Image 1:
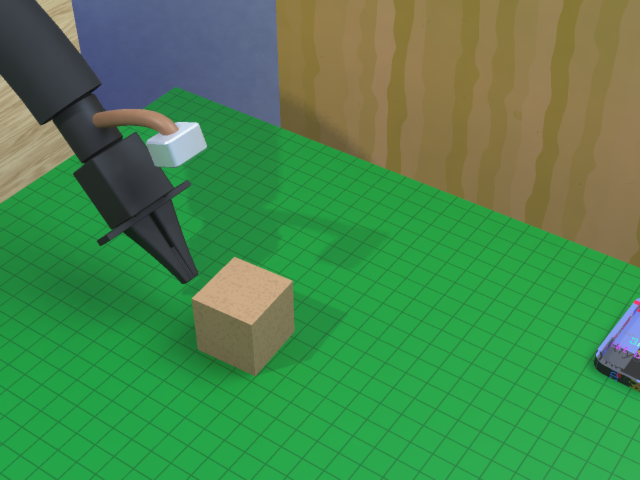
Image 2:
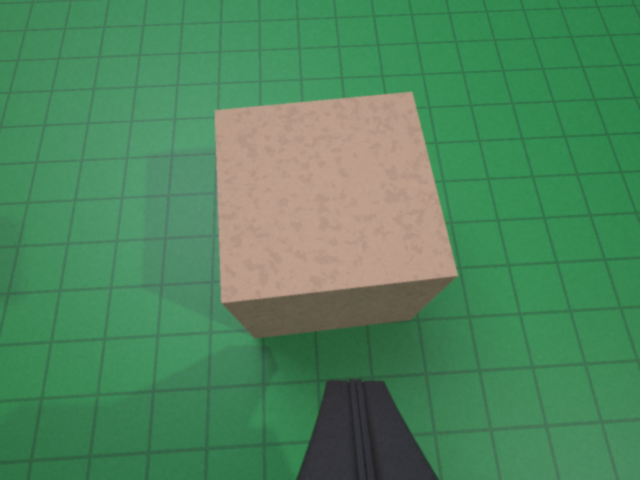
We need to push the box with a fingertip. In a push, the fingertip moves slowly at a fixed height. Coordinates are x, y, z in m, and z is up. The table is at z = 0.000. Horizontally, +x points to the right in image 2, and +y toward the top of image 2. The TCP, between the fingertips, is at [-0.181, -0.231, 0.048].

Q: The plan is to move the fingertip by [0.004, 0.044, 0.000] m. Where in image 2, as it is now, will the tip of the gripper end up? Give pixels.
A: [363, 239]

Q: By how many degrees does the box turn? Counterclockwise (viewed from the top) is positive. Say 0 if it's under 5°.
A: 7

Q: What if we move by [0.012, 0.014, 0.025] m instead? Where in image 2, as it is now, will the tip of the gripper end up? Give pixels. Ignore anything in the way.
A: [414, 323]

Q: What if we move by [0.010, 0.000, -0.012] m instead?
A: [384, 392]

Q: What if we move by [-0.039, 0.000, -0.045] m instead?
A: [238, 395]
